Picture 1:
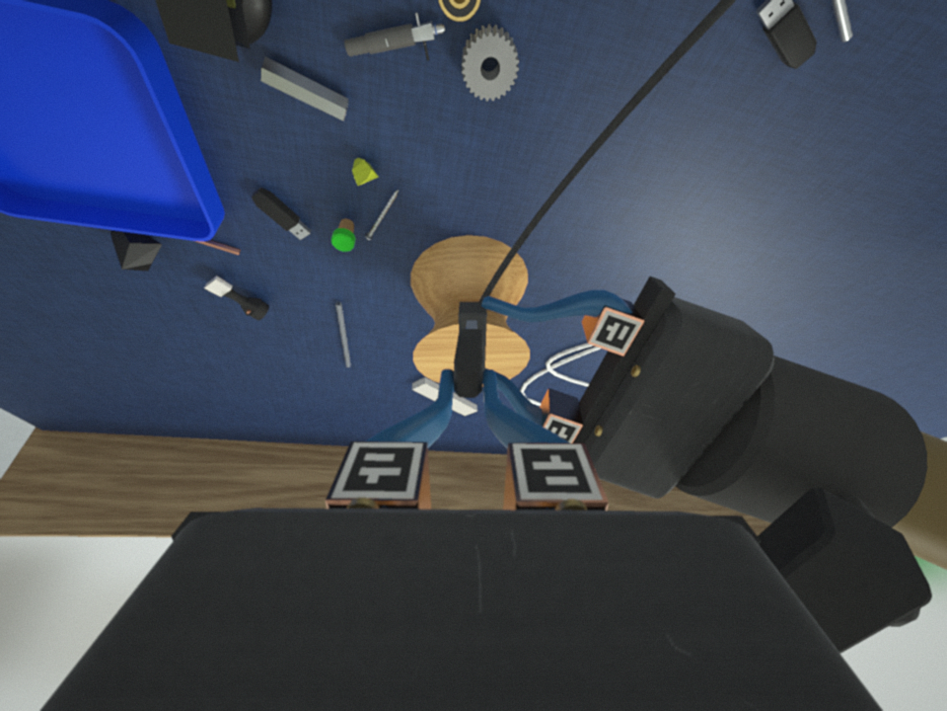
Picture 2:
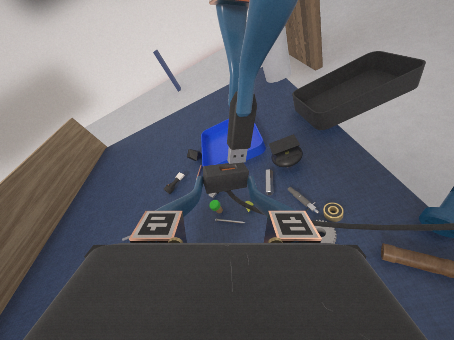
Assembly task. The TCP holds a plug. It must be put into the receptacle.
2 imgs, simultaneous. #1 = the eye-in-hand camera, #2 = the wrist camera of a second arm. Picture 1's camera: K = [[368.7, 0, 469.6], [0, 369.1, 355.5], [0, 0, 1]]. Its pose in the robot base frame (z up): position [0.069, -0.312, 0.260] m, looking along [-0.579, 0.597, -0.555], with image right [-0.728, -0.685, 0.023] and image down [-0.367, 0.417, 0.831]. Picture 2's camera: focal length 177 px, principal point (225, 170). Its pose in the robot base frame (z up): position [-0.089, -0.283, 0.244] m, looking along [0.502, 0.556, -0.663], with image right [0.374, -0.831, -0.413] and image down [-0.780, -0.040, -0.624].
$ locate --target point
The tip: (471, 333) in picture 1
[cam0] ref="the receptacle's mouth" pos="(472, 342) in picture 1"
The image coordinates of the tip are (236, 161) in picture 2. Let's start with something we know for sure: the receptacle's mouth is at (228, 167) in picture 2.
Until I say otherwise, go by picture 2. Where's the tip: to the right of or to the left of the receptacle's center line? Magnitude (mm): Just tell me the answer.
5.5 mm right
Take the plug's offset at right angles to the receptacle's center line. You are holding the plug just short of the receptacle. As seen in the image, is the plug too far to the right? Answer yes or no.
Yes
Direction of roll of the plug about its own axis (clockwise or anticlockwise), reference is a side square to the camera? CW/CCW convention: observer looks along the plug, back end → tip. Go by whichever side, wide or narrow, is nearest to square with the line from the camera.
Anticlockwise
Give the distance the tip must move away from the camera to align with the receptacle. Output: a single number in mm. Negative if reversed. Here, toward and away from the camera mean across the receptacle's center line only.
-2.4
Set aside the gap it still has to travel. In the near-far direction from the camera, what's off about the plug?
It's too far from the camera.
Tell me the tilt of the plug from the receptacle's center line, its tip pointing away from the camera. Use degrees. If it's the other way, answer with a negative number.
-3
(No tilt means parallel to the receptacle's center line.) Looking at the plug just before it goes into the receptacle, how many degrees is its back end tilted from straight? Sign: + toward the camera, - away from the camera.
-3°
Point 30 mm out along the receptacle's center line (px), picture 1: (472, 376)
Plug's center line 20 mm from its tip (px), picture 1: (470, 352)
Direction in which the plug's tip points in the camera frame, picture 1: [0.03, -0.43, 0.90]
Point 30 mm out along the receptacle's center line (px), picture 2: (230, 126)
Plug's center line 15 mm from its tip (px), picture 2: (238, 141)
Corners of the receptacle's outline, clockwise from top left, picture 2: (218, 166), (235, 164), (237, 168), (220, 170)
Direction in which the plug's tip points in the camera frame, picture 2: [-0.07, 0.83, 0.56]
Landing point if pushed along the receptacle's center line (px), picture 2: (236, 166)
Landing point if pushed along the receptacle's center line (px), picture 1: (471, 329)
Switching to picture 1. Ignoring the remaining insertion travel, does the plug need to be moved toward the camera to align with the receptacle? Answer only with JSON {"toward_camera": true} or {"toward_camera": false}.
{"toward_camera": false}
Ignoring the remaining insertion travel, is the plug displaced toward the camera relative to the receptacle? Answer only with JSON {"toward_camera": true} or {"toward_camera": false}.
{"toward_camera": true}
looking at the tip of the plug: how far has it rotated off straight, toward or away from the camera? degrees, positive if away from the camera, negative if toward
+2°
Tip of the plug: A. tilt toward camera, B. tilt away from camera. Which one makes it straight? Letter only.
A
